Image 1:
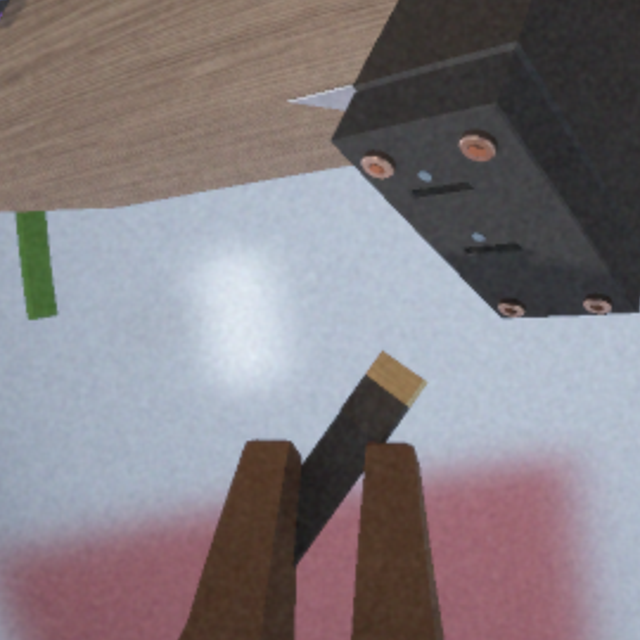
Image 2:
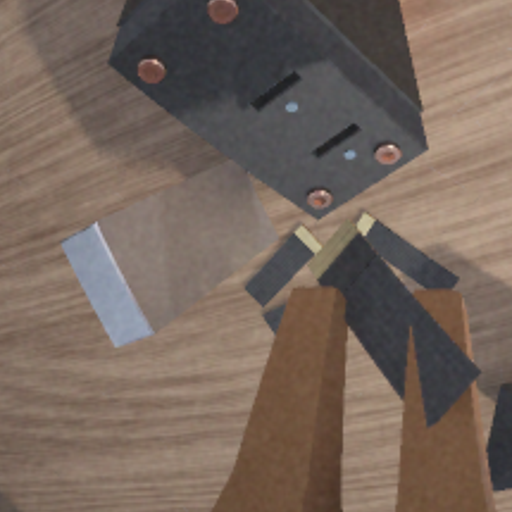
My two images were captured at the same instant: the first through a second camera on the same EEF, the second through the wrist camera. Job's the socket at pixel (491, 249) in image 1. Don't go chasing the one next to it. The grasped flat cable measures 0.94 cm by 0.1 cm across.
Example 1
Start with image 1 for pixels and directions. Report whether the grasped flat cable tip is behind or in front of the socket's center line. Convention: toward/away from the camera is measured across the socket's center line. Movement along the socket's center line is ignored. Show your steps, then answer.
Image 1: tip at [404, 365], socket at [491, 249]
Image 2: tip at [329, 243], socket at [275, 92]
Let g be the gap along the axis, d the offset away from image 1's camera, and s the offset to the right in image 1
s ≈ -7.2 mm
In image 1 it looks 17.8 mm out along the axis: 0.87 g + 0.5 d + 0.02 s = 17.8
In image 2 it looks 21.7 mm out along the axis: 0.64 g - 0.77 d + 0.07 s = 21.7
Solving: g = 25.2 mm, d = -7.9 mm
Answer: in front

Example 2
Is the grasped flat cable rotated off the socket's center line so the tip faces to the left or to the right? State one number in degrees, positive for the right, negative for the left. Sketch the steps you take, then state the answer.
Tip at [404, 365]
20 mm back along its center line: [318, 486]
If it were straight, that would be at [360, 510]
The difference has a component of 50.5 px to the left
At about 7.91 px/mm, that's 50.5 / 7.91 = 6.4 mm
Its back end leans asin(6.4 / 20) = 19° that way, so its tip points to the right
Answer: 19

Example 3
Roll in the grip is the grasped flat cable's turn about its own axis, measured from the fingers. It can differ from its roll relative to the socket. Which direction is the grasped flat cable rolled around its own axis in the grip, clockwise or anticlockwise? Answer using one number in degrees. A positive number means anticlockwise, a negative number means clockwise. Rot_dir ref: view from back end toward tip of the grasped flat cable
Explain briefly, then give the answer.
Across its tip, its midline runs from [384, 351] to [426, 380]
Square in the fingers, that would run from [376, 345] to [433, 386]
So it's rolled about 35° anticlockwise
Answer: 35

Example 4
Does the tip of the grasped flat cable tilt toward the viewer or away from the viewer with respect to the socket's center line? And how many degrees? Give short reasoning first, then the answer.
If it were straight, the grasped flat cable would be seen about 71° from end-on
It's seen about 89° from end-on
Its back end leans 89 - 71 = 18° away from the viewer, so its tip points toward the viewer
Answer: toward, 18°

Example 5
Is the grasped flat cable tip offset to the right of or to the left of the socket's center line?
left
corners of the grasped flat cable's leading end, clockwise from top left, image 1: [382, 349], [424, 379], [428, 382], [386, 353]
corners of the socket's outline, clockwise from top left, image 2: [250, 105], [294, 72], [301, 78], [257, 111]
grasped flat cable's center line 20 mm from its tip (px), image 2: [390, 324]
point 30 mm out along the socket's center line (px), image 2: [275, 237]
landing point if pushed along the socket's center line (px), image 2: [319, 126]
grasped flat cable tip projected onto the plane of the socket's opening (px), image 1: [454, 210]

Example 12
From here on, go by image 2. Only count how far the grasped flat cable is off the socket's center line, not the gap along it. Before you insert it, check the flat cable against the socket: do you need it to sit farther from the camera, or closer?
Closer

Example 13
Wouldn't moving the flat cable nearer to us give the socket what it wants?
Yes

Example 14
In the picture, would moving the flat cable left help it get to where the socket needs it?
Yes

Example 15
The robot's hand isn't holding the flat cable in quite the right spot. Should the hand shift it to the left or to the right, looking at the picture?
It should shift it to the left.
